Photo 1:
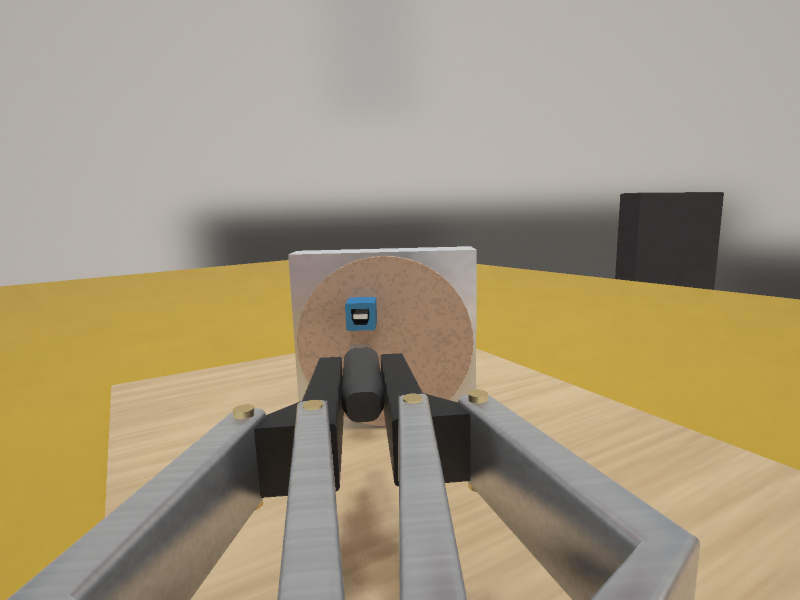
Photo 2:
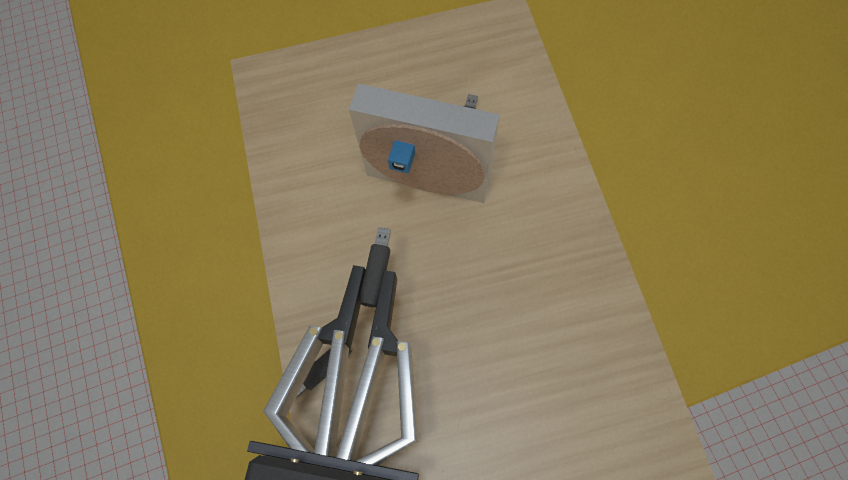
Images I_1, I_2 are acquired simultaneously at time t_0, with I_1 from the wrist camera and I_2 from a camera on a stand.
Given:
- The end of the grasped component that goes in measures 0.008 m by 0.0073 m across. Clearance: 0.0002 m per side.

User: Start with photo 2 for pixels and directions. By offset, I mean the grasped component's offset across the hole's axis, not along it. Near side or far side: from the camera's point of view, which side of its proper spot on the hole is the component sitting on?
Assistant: Far side

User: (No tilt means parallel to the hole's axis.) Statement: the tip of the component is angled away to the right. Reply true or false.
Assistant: false

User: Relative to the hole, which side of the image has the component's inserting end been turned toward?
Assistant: Left

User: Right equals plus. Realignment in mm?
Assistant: -4.2 mm
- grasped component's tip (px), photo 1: [361, 353]
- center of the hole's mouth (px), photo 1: [360, 316]
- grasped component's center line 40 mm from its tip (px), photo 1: [362, 394]
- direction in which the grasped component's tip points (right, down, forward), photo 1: [-0.09, -0.19, 0.98]
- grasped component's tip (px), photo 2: [384, 230]
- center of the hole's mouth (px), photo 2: [398, 167]
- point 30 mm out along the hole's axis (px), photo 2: [385, 207]
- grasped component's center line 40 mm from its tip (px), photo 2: [371, 290]
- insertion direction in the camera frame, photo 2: [0.27, -0.90, 0.34]
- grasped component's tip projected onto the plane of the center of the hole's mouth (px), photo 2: [404, 171]
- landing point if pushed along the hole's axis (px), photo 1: [368, 325]
